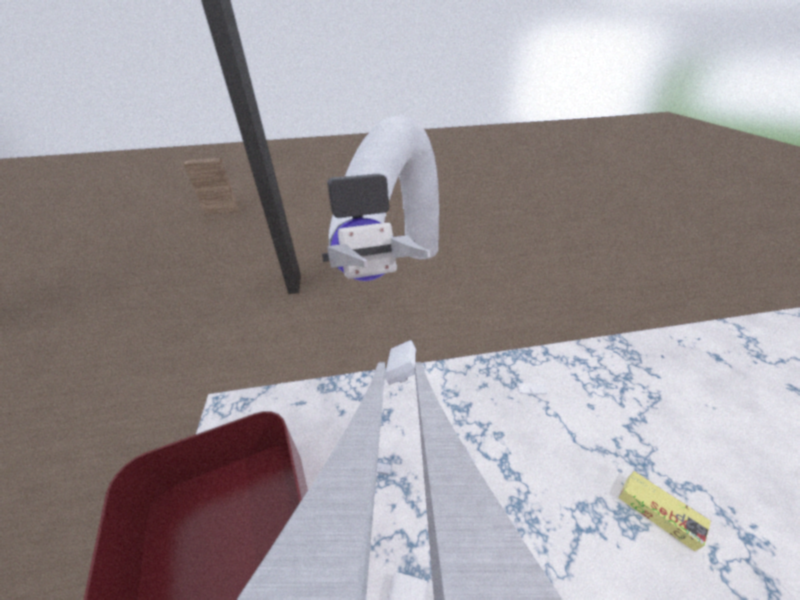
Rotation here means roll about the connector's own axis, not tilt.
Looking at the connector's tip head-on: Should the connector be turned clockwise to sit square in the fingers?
no
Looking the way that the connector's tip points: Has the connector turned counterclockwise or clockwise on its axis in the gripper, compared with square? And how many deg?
counterclockwise, 26°
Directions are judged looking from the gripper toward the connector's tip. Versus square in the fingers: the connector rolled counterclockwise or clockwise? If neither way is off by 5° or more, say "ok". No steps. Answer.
counterclockwise
